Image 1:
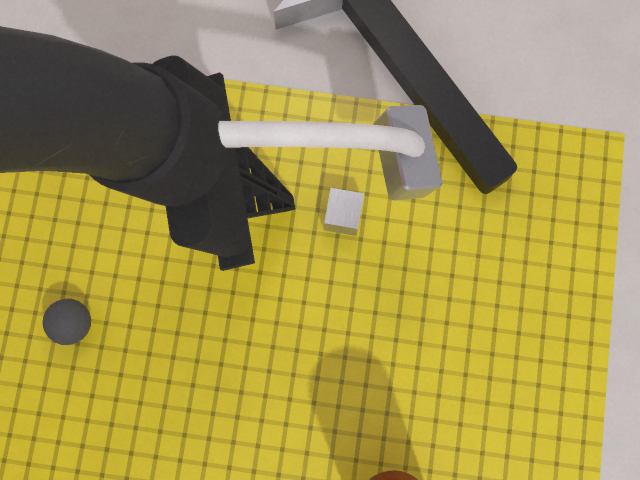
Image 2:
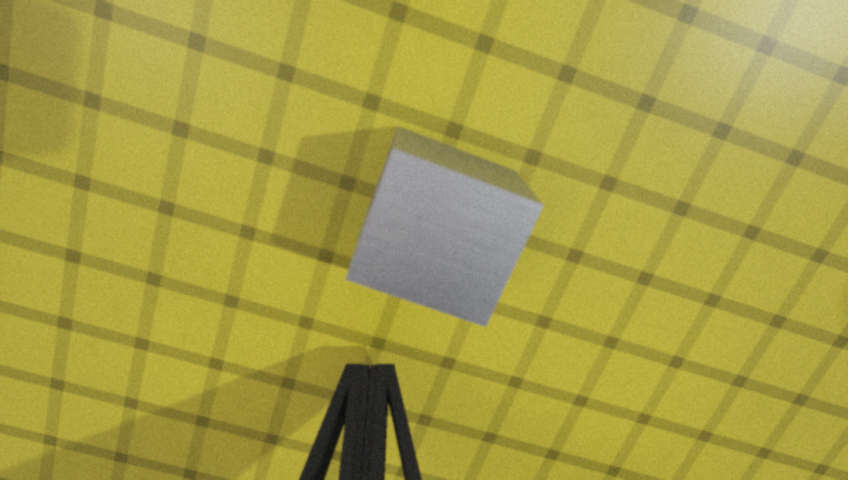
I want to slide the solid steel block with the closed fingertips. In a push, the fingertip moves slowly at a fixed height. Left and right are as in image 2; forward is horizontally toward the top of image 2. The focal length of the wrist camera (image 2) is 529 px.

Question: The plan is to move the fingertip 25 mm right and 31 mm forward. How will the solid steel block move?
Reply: It slides, and turns counterclockwise by about 40° (seen from above).

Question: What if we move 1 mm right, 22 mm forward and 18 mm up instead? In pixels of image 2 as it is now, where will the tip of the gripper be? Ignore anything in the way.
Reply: [363, 325]

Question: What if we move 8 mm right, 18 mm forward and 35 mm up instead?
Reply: [403, 407]

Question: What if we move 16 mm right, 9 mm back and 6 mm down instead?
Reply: [438, 390]

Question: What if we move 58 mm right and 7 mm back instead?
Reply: [623, 395]
